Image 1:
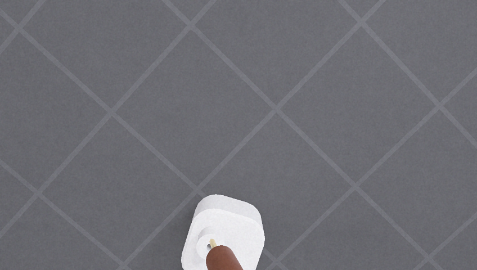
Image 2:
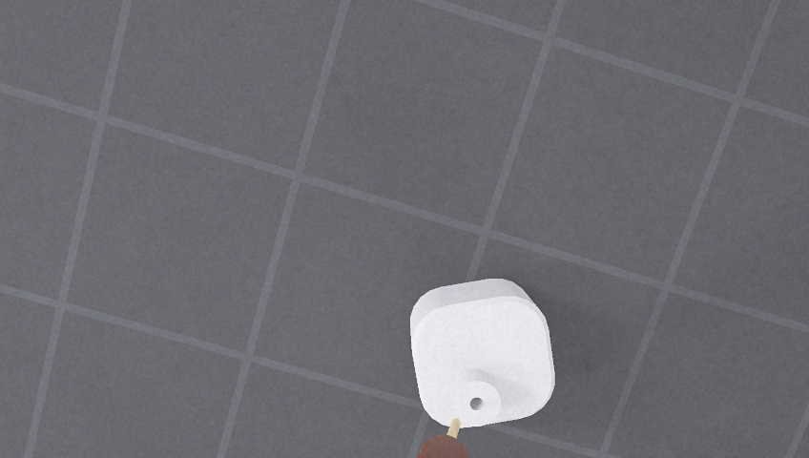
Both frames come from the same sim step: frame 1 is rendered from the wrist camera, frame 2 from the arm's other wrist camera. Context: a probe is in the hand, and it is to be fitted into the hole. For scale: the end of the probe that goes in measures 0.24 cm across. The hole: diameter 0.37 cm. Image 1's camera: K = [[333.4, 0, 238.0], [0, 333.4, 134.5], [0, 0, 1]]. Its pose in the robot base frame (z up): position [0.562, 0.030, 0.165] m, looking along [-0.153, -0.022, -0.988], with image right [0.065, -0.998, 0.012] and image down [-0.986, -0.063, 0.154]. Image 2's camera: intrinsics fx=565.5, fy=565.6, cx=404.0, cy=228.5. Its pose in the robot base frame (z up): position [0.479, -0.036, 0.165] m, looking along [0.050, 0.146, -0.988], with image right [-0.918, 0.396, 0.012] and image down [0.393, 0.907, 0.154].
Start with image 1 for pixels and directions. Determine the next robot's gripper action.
Swing the probe's tail end 11 deg left and 10 deg to the far side, pivoting on its tip. Shift the probe 0.58 cm to the far side. Then push it straight in.

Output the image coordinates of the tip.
(210, 238)

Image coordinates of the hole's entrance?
(210, 247)

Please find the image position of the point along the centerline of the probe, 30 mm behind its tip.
(222, 265)

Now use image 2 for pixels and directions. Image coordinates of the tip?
(457, 418)

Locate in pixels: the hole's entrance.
(476, 403)

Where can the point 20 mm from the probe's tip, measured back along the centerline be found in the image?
(447, 449)

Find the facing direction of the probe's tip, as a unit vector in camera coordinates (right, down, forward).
[0.21, -0.03, 0.98]

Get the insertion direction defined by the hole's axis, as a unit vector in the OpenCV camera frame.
[-0.01, -0.15, 0.99]

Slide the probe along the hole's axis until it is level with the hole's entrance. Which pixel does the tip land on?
(456, 411)

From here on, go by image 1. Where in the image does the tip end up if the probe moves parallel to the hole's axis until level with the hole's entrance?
(211, 235)
